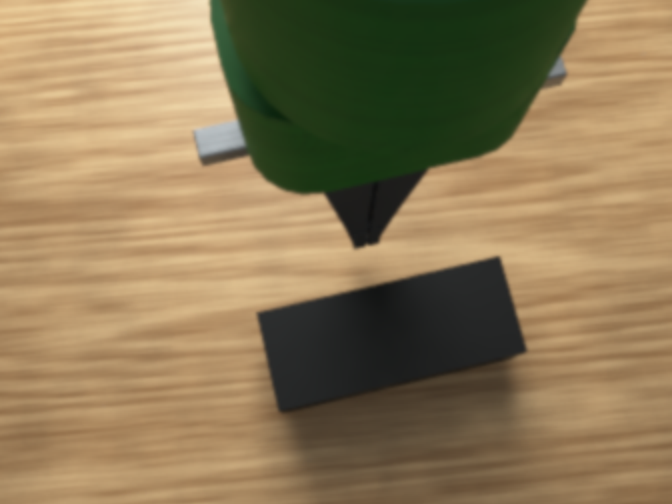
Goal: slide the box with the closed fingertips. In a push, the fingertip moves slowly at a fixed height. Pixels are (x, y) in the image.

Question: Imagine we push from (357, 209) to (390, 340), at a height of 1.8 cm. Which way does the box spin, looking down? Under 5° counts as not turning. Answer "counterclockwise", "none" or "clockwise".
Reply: none
